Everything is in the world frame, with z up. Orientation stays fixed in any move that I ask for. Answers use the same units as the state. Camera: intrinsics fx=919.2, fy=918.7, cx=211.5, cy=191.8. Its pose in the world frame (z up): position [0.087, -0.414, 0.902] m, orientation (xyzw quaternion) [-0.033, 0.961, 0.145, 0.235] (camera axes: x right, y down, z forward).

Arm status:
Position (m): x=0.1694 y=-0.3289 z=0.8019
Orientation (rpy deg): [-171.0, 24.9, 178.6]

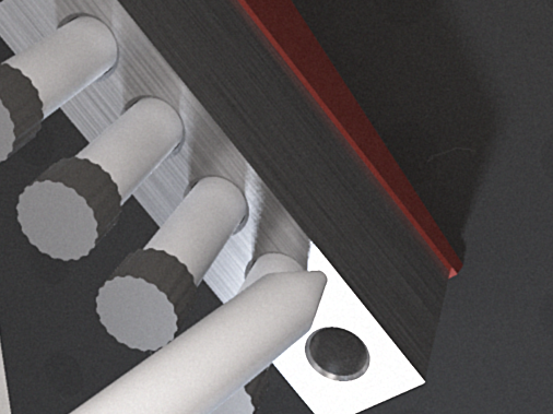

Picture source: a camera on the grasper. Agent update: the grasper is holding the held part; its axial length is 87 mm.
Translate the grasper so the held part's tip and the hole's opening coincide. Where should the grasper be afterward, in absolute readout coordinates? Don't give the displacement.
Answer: x=0.1766 y=-0.2945 z=0.7692
